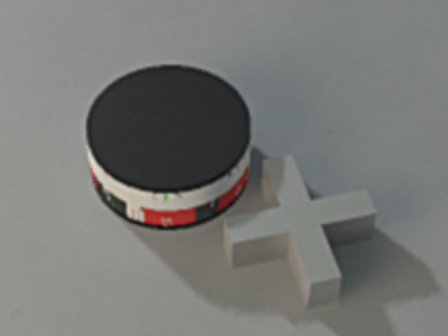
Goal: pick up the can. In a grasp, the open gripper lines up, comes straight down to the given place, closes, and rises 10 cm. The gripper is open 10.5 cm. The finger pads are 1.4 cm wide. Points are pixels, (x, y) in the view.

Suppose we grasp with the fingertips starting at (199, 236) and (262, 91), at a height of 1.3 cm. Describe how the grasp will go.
It slips out as the fingers close.
